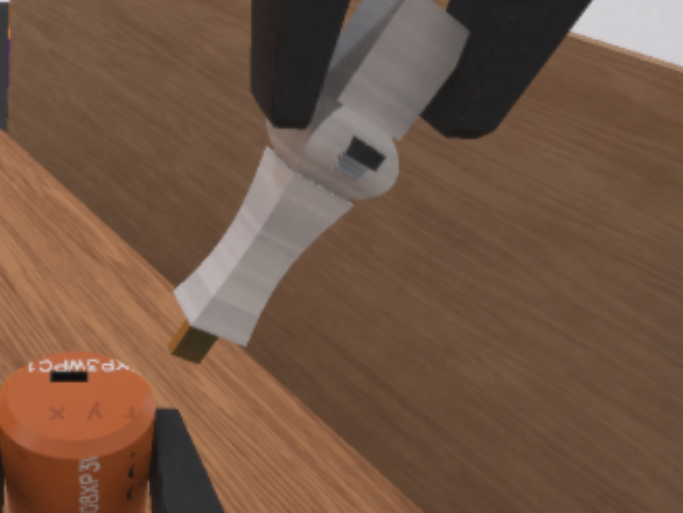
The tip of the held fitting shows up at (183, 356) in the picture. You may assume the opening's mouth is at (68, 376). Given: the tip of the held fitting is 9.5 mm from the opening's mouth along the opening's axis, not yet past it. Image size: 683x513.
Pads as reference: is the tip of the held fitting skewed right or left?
left

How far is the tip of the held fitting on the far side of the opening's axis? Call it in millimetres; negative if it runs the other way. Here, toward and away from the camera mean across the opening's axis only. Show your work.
Tip at (183, 356), opening at (68, 376)
Gap along the axis ≈ 9.5 mm
Pushed straight in, it lands at (177, 395)
Its miss has a component of 14.0 px closer to the camera
Scale that way ≈ 3.18 px/mm
Offset = 14.0 / 3.18 = 4.4 mm
=> -4.4

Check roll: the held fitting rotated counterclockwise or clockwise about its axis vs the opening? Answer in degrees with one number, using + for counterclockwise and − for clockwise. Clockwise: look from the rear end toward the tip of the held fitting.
9

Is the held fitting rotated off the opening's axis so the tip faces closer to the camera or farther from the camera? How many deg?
closer, 9°

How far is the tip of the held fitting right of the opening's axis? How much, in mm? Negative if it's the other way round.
22.0

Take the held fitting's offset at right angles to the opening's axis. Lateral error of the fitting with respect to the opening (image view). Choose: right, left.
Right

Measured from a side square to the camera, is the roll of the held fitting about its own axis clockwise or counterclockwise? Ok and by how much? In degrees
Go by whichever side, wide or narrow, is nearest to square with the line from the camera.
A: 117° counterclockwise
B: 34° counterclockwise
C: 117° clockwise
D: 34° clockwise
B

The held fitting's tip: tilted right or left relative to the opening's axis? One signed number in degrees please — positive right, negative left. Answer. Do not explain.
-27

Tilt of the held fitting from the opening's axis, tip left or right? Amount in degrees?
left, 27°
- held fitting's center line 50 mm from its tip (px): (374, 83)
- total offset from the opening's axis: 22.4 mm
